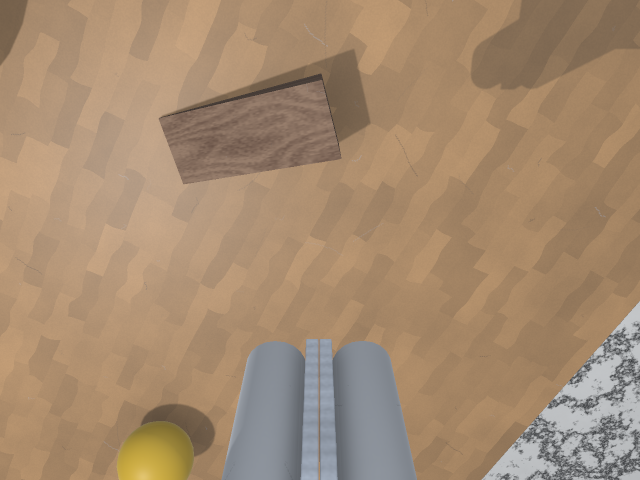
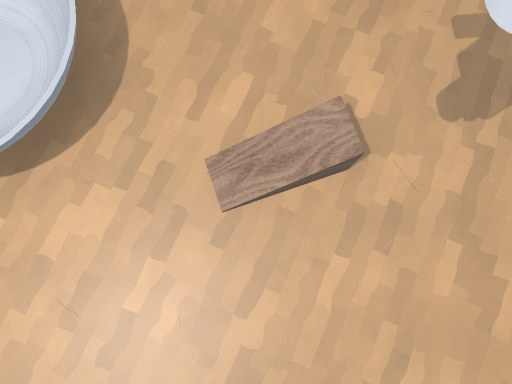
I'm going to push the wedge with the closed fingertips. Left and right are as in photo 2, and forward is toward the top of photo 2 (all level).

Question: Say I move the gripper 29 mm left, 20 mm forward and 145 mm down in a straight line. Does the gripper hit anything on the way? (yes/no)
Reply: yes
